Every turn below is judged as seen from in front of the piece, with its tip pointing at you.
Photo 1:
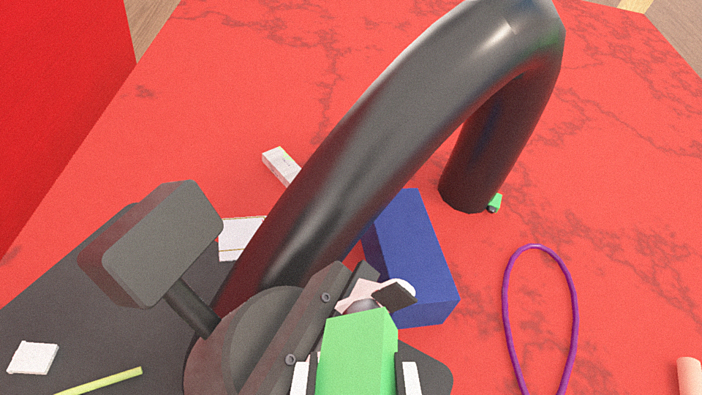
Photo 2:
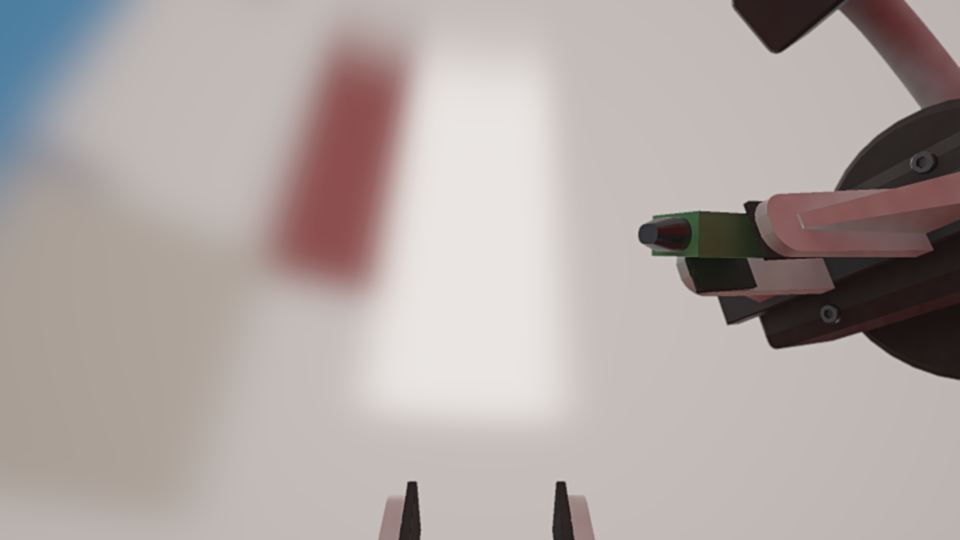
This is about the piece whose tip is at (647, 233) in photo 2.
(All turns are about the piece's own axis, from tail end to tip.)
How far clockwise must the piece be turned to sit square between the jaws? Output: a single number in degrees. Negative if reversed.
-23
